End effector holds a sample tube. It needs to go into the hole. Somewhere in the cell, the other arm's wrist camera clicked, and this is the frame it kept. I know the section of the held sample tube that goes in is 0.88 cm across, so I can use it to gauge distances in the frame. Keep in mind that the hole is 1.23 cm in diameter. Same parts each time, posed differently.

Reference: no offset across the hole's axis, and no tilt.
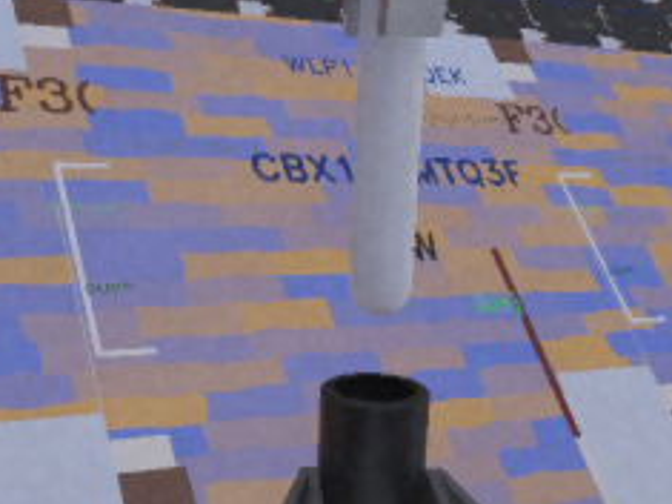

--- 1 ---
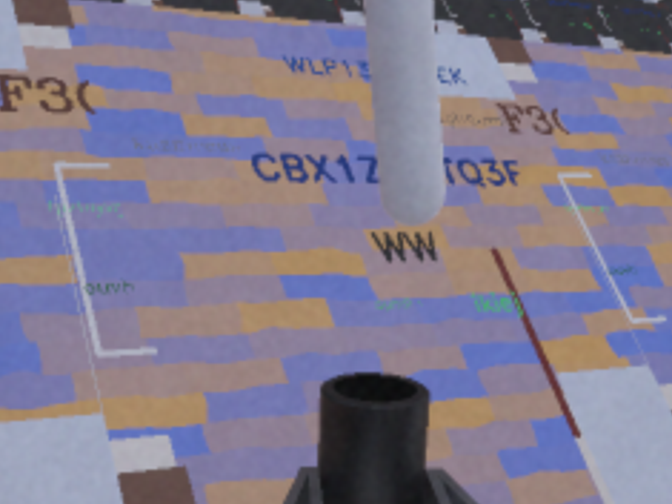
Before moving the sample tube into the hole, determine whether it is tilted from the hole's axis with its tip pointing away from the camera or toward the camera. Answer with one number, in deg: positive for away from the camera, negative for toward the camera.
-2.7
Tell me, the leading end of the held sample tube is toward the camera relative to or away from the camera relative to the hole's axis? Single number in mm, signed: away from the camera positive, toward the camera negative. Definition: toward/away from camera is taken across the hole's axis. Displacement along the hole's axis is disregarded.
-2.0
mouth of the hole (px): (374, 388)
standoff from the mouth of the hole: 24.2 mm

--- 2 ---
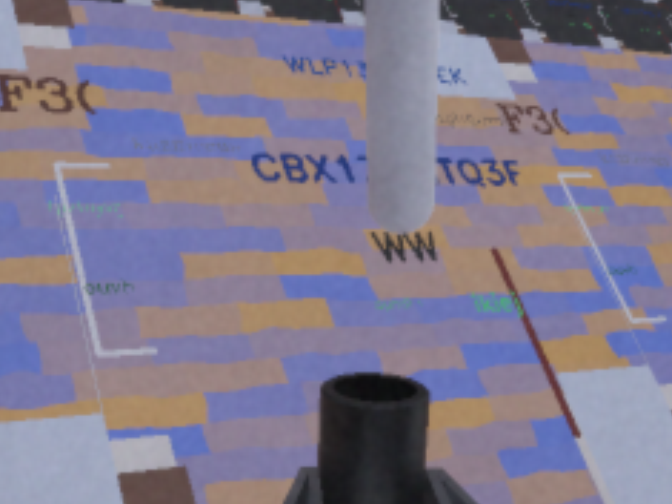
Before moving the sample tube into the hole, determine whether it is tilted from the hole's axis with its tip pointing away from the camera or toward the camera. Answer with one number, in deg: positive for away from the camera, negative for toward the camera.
13.0
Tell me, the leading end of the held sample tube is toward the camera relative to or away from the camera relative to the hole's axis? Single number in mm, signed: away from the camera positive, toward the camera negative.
-5.1
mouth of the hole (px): (374, 388)
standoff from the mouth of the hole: 23.8 mm

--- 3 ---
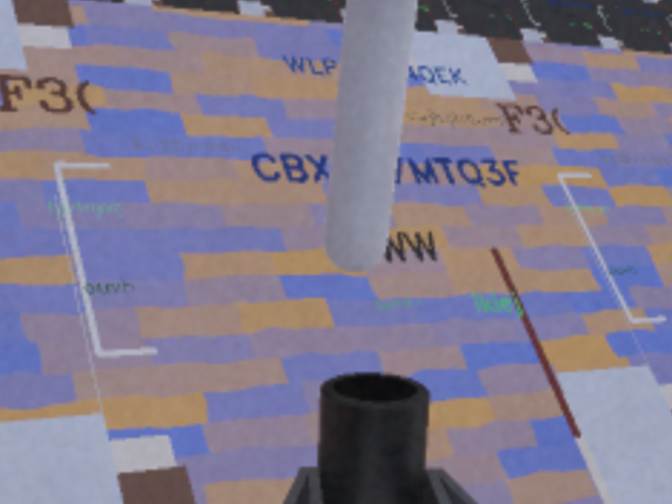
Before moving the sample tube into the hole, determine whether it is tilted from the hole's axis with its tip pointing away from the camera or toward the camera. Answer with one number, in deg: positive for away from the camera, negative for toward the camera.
8.4
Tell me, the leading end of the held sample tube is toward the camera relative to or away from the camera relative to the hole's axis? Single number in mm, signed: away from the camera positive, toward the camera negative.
-1.8
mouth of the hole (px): (374, 388)
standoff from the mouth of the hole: 17.6 mm
